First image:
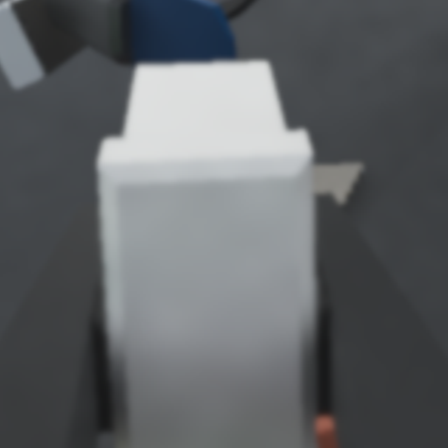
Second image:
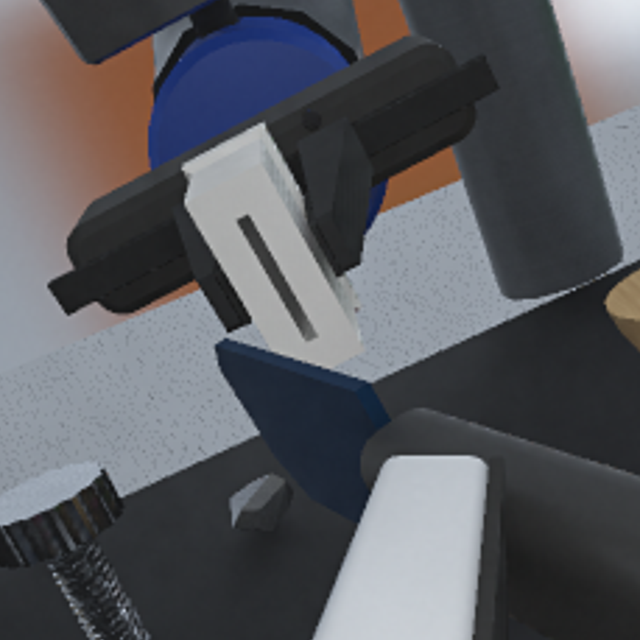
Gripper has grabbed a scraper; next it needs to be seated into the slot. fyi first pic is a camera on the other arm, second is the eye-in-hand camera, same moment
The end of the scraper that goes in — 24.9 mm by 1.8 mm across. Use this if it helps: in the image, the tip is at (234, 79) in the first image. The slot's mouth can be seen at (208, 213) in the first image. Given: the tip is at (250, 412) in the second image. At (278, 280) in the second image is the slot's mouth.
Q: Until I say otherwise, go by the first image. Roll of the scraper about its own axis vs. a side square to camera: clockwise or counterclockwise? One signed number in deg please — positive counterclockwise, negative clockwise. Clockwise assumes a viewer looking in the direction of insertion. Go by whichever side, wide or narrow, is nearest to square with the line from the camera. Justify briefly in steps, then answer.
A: Across its tip, its midline runs from (233, 39) to (235, 118)
Square to the camera, that would run from (253, 43) to (215, 115)
So it's rolled about 31° clockwise
Answer: -31

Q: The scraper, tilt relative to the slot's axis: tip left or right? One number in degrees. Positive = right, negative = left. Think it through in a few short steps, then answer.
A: Tip at (234, 79)
50 mm back along its center line: (142, 32)
If it were straight, that would be at (226, 24)
The difference has a component of 84.0 px left
At about 4.61 px/mm, that's 84.0 / 4.61 = 18.2 mm
Its tail end leans asin(18.2 / 50) = 21° that way, so its tip points right
Answer: 21

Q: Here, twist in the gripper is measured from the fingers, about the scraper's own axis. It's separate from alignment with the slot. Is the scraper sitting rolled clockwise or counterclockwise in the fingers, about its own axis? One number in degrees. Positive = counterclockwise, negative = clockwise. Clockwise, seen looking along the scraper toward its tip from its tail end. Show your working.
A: Across its tip, its midline runs from (233, 39) to (235, 118)
Square in the fingers, that would run from (215, 46) to (253, 111)
So it's rolled about 28° counterclockwise
Answer: 28

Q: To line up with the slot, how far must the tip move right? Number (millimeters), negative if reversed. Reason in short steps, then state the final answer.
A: Tip at (234, 79), slot at (208, 213)
Gap along the axis ≈ 69.4 mm
Pushed straight in, it lands at (252, 211)
Its miss has a component of 44.5 px right
Scale that way ≈ 7.94 px/mm
Offset = 44.5 / 7.94 = 5.6 mm
Answer: -5.6
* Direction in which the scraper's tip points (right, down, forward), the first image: [0.47, 0.19, -0.86]
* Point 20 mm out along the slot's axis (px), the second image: (280, 306)
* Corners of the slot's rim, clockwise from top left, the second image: (235, 220), (248, 213), (318, 336), (306, 343)
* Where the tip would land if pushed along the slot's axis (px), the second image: (252, 294)

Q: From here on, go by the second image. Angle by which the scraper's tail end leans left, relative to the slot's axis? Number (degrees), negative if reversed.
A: -20

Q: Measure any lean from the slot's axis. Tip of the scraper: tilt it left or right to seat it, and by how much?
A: Right by 20°
